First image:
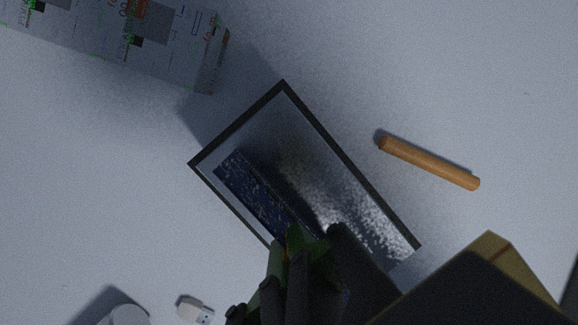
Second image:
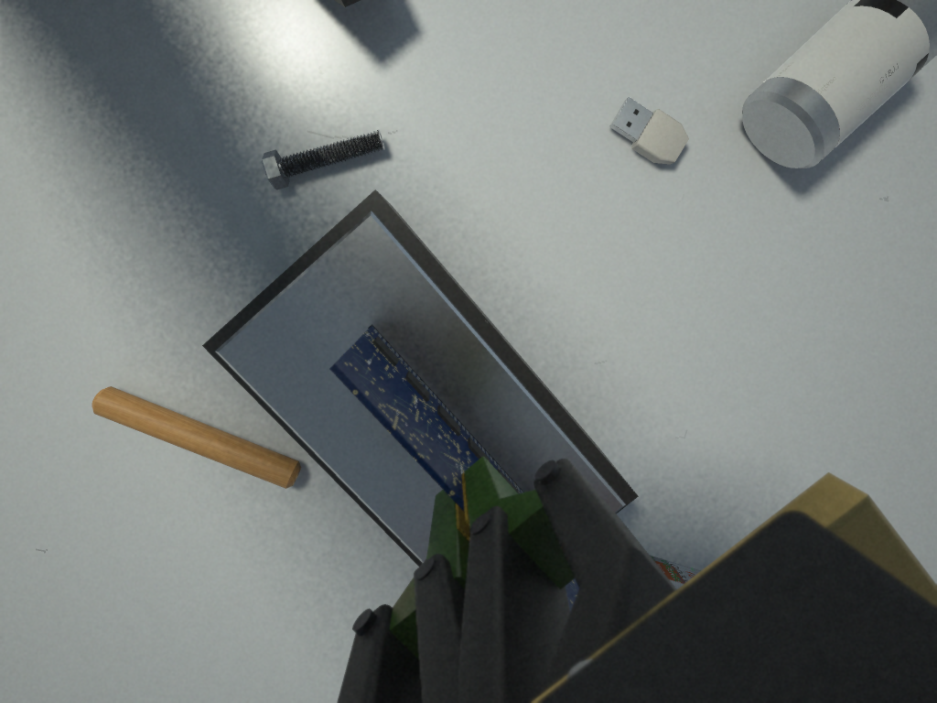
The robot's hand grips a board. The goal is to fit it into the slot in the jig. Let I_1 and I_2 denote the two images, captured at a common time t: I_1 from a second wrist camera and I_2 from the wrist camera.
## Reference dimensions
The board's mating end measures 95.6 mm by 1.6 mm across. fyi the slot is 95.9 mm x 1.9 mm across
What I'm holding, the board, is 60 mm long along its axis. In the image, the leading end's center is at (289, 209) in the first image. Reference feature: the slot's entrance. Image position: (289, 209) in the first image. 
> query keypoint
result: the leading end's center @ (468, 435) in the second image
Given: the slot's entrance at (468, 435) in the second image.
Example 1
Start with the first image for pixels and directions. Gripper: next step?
It's lined up and straight, so push it straight in.
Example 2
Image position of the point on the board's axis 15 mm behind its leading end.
(290, 218)
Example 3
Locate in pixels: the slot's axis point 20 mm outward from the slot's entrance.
(291, 222)
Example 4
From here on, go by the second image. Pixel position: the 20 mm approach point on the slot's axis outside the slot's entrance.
(471, 457)
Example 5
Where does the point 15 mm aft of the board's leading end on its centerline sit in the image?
(471, 452)
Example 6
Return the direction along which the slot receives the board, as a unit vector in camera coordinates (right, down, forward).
[-0.05, -0.18, 0.98]
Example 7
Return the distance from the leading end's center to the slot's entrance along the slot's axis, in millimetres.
0.3
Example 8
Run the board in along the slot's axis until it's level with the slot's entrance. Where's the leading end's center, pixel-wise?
(468, 435)
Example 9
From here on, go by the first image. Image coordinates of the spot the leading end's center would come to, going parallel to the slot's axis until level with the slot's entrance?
(289, 209)
